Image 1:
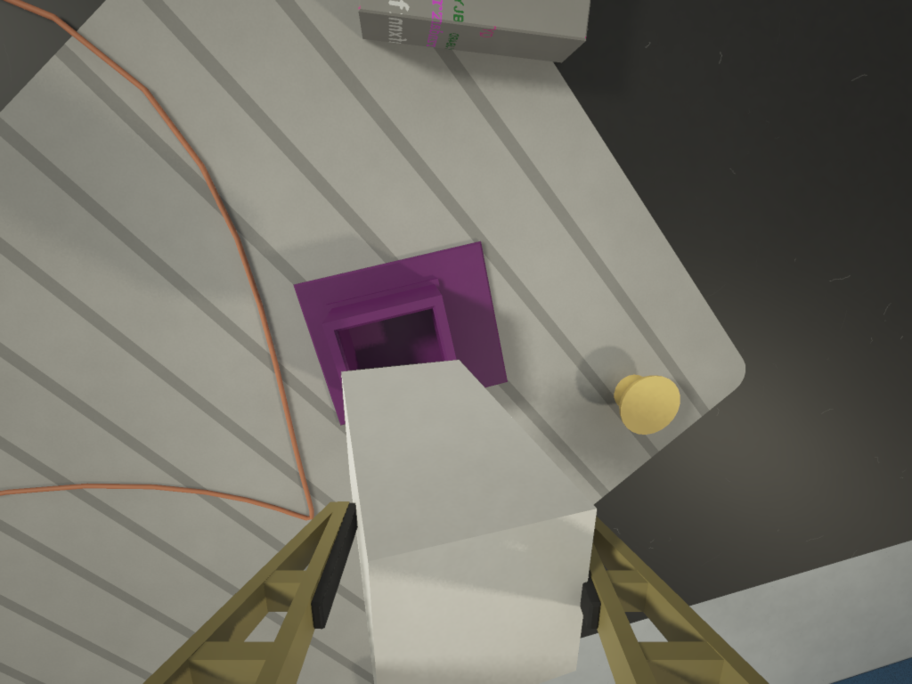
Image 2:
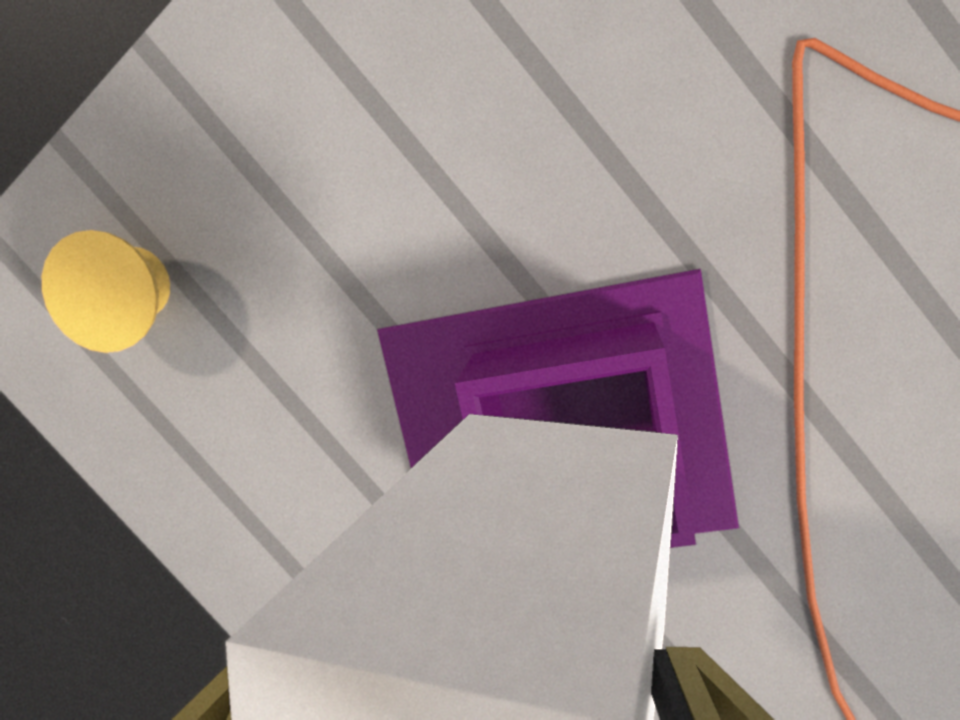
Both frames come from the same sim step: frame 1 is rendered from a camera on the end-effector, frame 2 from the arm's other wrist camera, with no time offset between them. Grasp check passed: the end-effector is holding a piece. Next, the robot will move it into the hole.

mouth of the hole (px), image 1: (397, 364)
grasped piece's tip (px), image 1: (404, 418)
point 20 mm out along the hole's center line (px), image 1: (398, 384)
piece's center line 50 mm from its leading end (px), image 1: (451, 534)
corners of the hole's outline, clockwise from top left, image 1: (337, 332), (433, 308), (453, 395), (364, 418)
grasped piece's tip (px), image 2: (565, 521)
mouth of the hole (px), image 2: (576, 464)
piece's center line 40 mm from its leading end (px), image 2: (505, 656)
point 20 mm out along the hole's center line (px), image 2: (574, 503)
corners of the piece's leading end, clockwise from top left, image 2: (469, 414), (677, 434), (663, 629), (468, 596)
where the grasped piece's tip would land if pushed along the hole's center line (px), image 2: (571, 444)
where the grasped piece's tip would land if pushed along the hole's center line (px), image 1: (401, 375)

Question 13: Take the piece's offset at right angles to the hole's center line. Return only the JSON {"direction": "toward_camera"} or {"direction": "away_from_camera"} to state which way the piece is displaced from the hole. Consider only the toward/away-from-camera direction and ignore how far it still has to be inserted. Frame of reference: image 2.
{"direction": "toward_camera"}

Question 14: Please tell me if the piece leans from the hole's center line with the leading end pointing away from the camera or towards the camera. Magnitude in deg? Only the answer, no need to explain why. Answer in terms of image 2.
away, 1°

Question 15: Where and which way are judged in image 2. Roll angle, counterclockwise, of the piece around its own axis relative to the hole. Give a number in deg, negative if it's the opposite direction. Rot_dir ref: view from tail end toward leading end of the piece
-12

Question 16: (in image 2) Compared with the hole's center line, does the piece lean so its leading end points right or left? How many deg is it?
right, 9°

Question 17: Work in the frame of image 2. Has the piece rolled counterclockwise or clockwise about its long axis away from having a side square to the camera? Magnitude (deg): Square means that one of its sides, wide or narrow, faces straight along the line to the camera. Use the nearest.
counterclockwise, 20°

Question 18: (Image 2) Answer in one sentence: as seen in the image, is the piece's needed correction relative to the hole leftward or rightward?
Its needed correction is rightward.

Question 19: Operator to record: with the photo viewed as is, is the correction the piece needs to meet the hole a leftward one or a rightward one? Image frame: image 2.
Rightward
